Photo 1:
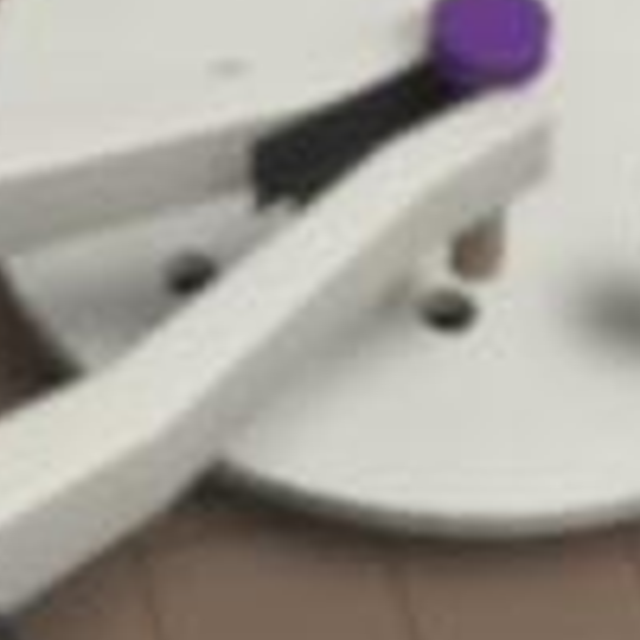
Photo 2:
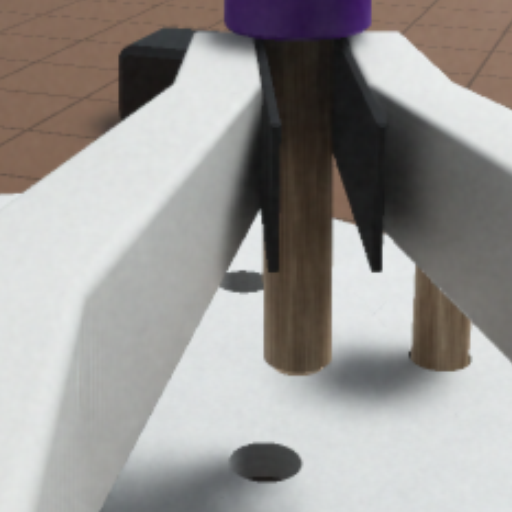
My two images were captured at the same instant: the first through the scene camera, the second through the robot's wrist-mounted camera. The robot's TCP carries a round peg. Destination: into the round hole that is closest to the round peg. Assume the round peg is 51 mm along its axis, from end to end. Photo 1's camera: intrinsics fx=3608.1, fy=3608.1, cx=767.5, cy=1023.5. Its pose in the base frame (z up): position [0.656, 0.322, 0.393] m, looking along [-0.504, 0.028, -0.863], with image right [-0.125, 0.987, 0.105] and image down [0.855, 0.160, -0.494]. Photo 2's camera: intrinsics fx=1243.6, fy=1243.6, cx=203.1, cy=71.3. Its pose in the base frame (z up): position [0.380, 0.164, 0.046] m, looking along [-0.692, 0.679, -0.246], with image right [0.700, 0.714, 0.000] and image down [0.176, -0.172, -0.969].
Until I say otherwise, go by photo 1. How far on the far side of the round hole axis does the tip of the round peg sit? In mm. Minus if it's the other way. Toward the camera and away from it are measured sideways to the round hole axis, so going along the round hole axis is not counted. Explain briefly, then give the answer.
Photo 1: lower end at [474, 267], round hole at [448, 311]
Photo 2: lower end at [297, 364], round hole at [265, 461]
Let g be the gap along the axis, d the offset away from photo 1's camera, and s the offset to the right in photo 1
s ≈ 3.7 mm
In photo 1 it looks 6.8 mm out along the axis: 0.65 g + 0.76 d = 6.8
In photo 2 it looks 3.9 mm across the axis (right is positive): -0.82 d + 0.57 s = 3.9
Solving: g = 13.0 mm, d = -2.2 mm
So: -2.2
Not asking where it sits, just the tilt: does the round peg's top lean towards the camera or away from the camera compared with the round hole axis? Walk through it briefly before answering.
Lower end at [474, 267]
50 mm back along its center line: [490, 20]
If it were straight, that would be at [486, 27]
The difference has a component of 7.4 px away from the camera
At about 5.19 px/mm, that's 7.4 / 5.19 = 1.4 mm
Its top leans asin(1.4 / 50) = 2° that way, so its lower end points towards the camera
So: away
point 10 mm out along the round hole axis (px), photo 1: [450, 268]
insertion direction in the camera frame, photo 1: [-0.10, 0.49, 0.86]
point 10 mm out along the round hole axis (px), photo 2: [266, 392]
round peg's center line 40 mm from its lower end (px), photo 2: [297, 60]
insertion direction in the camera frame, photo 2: [0.00, 0.97, 0.25]
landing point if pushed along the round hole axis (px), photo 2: [295, 455]
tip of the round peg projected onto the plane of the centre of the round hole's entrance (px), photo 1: [471, 324]
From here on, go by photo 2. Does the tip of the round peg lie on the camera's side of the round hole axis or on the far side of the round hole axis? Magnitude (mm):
far side, 1.8 mm
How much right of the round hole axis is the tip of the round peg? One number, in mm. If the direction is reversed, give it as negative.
3.9
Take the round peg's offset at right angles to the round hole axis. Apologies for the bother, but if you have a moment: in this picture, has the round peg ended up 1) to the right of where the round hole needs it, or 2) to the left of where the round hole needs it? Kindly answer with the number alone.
1
